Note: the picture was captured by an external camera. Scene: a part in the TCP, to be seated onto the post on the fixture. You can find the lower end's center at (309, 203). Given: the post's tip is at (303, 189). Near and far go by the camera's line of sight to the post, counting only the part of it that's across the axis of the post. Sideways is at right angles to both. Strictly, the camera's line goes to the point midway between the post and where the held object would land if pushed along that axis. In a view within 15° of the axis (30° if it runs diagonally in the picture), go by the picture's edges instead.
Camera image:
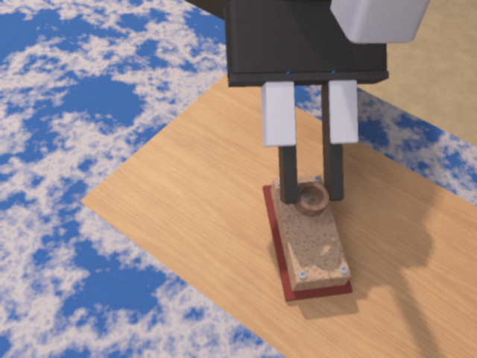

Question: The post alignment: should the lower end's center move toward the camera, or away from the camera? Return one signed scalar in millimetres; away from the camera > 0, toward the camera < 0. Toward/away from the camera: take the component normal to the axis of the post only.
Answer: 15.6

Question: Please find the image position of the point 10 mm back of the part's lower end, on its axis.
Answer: (312, 196)

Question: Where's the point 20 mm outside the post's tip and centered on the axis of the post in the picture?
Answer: (309, 176)

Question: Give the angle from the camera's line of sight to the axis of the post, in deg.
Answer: 35

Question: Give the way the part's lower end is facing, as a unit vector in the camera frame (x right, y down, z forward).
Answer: [-0.08, 0.54, 0.84]

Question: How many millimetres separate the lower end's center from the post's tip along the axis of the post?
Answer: 8.6 mm

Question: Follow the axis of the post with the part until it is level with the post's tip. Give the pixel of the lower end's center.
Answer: (306, 208)

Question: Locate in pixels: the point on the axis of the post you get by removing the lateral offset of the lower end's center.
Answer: (305, 184)
